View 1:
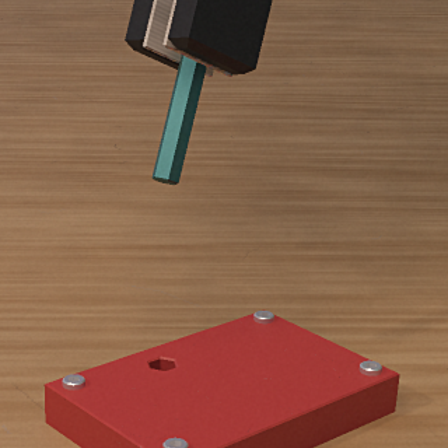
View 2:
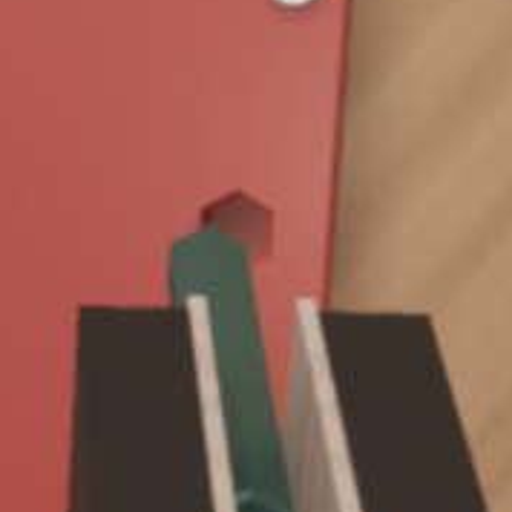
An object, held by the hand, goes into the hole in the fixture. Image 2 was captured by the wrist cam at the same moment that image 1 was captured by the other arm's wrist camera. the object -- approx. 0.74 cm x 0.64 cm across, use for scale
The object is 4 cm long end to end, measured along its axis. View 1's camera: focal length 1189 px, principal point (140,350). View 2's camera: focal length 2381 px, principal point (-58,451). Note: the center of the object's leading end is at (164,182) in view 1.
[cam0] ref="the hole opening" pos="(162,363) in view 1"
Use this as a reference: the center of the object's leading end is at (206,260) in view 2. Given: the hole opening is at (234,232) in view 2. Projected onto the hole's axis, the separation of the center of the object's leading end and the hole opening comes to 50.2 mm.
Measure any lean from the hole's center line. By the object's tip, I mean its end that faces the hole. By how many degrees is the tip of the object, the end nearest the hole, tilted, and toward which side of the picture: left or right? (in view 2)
9.3° to the left
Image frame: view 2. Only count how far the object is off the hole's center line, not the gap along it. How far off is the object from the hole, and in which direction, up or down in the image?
1.1 mm down
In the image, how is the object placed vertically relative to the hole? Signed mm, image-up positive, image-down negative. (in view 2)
-1.1 mm
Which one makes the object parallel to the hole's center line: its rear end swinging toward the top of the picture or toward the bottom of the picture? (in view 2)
Up
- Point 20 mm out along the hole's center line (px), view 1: (164,295)
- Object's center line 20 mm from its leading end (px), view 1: (183,104)
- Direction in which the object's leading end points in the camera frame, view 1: [-0.23, 0.97, 0.01]
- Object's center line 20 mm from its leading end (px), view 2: (224,385)
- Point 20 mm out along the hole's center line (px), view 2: (216,237)
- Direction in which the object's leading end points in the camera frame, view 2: [0.02, -0.54, 0.84]
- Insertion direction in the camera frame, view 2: [0.21, -0.11, 0.97]
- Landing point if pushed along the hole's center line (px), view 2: (253,243)
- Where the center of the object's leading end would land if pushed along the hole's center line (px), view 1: (160,359)
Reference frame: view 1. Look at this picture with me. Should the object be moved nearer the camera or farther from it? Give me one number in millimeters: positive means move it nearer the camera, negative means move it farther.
+2.2 mm
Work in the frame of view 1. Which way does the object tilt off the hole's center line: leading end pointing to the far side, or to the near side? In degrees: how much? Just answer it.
Near side, 25.5 deg
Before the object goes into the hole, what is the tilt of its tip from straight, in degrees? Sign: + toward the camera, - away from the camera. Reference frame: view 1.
+25.5°
